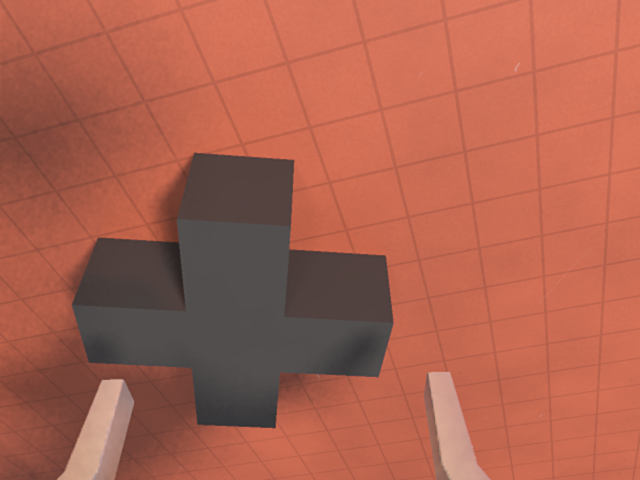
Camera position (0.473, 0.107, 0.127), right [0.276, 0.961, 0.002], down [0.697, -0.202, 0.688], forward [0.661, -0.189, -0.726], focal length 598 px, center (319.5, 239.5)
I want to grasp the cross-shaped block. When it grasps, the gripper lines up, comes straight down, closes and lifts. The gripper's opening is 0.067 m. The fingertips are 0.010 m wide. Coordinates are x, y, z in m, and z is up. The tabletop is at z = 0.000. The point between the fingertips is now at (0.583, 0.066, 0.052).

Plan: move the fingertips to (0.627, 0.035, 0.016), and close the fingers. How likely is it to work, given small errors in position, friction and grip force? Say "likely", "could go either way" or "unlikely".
likely

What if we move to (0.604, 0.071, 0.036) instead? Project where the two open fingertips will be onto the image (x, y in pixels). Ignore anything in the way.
(201, 376) and (451, 370)

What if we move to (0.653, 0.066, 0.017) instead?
(251, 411) and (444, 407)
